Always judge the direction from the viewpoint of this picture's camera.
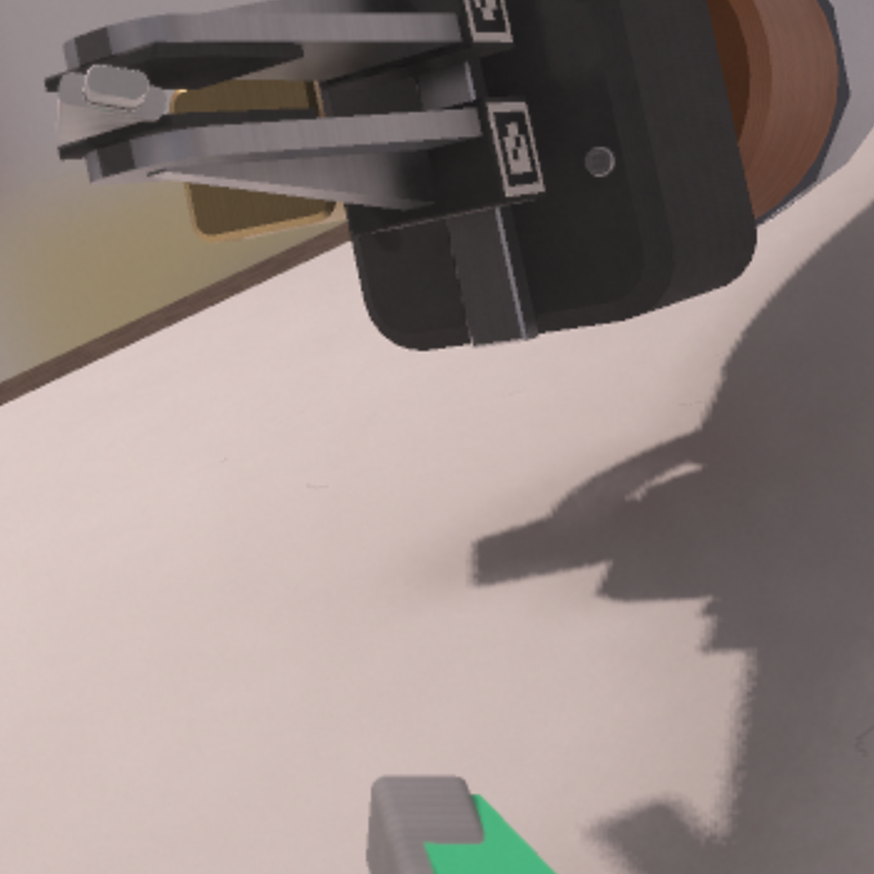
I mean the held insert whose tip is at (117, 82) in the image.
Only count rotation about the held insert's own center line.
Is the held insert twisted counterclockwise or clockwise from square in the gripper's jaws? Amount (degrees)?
clockwise, 21.2°
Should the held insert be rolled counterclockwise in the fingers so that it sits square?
yes
